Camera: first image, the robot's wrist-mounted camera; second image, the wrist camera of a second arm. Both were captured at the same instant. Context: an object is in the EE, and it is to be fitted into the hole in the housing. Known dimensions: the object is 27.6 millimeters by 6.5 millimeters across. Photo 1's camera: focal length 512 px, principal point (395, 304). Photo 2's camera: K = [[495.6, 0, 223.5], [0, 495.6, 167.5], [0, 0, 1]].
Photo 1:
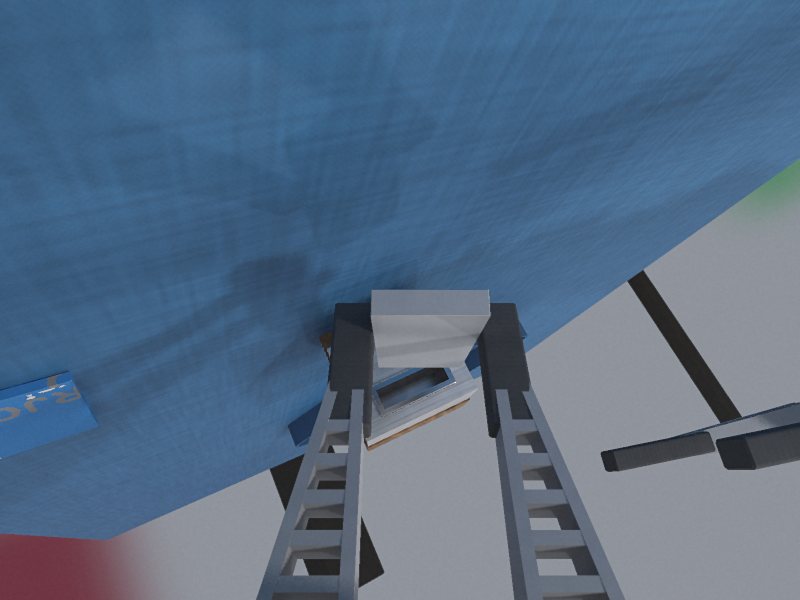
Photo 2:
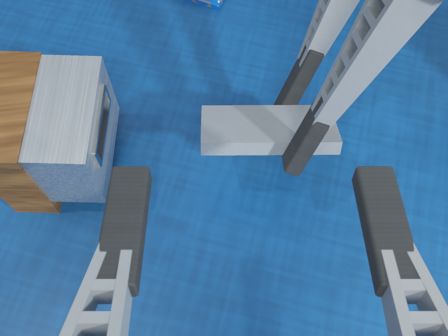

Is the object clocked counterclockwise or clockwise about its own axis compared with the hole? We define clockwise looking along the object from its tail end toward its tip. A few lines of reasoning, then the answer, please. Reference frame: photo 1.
Across its tip, its midline runs from (378, 358) to (460, 358)
Matched to the hole, that would run from (382, 375) to (455, 341)
So it's rolled about 25° clockwise
So: Clockwise
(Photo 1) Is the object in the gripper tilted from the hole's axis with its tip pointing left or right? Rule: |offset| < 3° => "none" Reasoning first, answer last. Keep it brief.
Tip at (419, 358)
50 mm back along its center line: (428, 312)
If it were straight, that would be at (435, 310)
The difference has a component of 7.1 px left
At about 4.04 px/mm, that's 7.1 / 4.04 = 1.8 mm
Its tail end leans asin(1.8 / 50) = 2° that way, so its tip points right
So: none
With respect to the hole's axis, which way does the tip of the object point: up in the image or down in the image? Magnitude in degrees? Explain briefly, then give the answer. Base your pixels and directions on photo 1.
Tip at (419, 358)
50 mm back along its center line: (428, 312)
If it were straight, that would be at (435, 310)
The difference has a component of 2.5 px down in the image
At about 3.83 px/mm, that's 2.5 / 3.83 = 0.7 mm
Its tail end leans asin(0.7 / 50) = 1° that way, so its tip points up in the image
So: Up, 1°
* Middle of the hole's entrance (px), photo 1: (412, 384)
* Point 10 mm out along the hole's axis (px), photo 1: (414, 380)
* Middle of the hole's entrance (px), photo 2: (103, 125)
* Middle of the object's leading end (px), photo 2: (201, 129)
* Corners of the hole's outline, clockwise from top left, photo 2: (106, 90), (109, 101), (101, 160), (97, 151)
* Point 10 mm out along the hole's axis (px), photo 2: (127, 125)
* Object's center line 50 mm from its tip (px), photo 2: (316, 128)
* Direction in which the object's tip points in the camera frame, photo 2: [-1.00, 0.01, -0.02]
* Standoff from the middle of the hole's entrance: 41.7 mm
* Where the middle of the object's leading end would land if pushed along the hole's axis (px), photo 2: (104, 126)
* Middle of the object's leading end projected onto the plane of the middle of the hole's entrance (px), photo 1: (411, 381)
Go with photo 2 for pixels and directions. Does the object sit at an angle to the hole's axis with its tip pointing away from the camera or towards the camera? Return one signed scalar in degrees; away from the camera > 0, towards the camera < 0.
-1
